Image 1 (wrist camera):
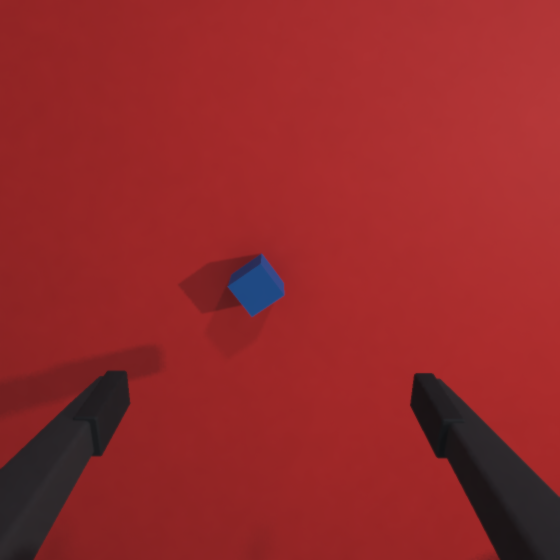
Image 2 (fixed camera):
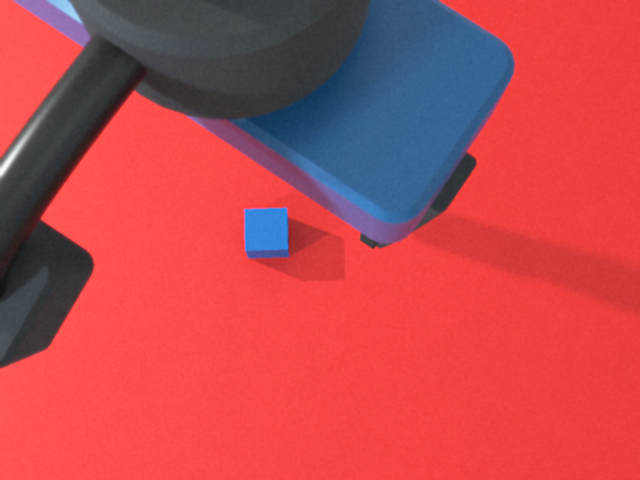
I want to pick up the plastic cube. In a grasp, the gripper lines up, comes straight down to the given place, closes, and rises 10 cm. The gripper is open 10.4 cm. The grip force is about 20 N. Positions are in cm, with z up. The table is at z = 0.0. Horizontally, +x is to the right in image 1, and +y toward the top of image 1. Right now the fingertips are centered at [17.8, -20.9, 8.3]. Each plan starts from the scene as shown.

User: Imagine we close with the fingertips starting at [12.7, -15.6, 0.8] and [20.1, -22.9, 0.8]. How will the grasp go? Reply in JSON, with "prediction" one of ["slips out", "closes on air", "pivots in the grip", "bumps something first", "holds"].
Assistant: {"prediction": "holds"}

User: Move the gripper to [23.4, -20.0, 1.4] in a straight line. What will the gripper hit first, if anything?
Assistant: The plastic cube

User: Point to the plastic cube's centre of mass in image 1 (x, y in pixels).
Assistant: [257, 284]

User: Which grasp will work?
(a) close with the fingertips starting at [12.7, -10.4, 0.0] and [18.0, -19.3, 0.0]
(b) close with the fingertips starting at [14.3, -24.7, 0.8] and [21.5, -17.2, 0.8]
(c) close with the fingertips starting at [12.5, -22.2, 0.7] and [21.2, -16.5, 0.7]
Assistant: (c)

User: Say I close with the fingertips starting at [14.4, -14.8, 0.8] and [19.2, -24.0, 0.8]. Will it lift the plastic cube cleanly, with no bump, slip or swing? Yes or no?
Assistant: Yes

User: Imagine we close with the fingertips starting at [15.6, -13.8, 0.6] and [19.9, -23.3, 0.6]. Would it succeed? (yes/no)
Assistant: yes

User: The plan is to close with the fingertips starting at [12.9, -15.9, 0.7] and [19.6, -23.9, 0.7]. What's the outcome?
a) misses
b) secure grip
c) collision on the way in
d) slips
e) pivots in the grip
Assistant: b

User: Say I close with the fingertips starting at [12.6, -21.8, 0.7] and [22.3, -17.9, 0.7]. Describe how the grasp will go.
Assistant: It's held firmly, and lifts cleanly.
